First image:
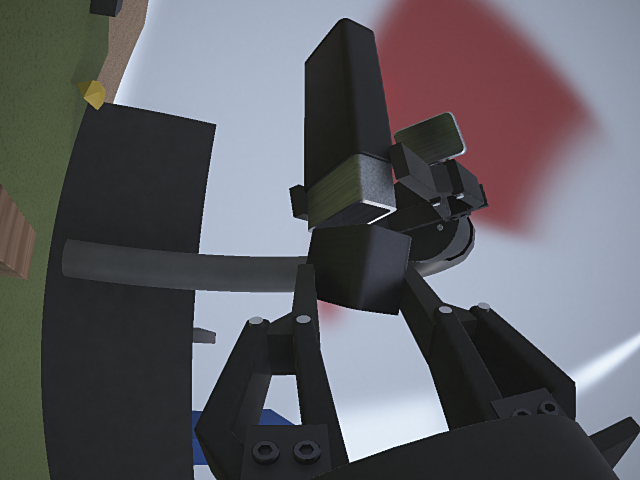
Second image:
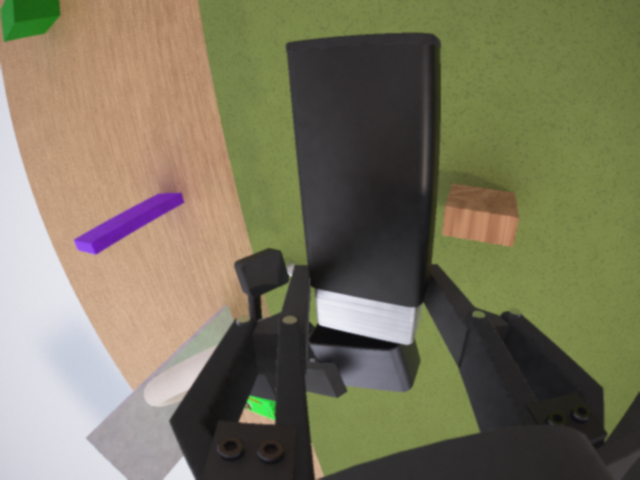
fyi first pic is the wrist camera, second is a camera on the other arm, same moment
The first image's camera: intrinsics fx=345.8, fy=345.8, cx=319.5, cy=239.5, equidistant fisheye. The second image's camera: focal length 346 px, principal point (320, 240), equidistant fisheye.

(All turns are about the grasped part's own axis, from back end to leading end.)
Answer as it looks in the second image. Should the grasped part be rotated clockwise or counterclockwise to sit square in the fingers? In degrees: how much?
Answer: Clockwise, 26°
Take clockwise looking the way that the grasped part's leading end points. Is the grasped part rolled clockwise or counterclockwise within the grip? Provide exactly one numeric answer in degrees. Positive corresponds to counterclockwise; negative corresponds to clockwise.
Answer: -26
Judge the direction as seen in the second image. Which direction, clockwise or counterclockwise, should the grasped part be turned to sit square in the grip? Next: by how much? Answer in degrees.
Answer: Clockwise, 26°
